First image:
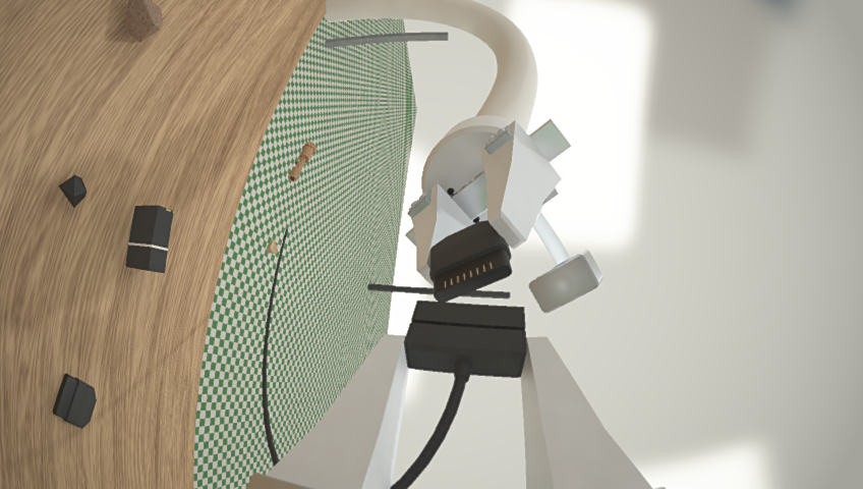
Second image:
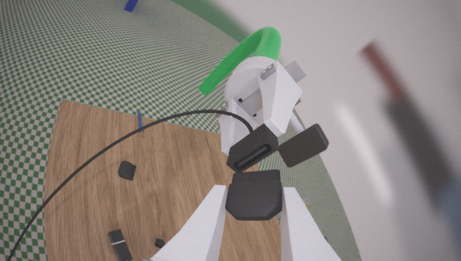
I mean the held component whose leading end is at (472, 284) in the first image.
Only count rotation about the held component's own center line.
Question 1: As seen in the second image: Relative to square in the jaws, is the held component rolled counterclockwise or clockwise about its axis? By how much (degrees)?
14.8° counterclockwise
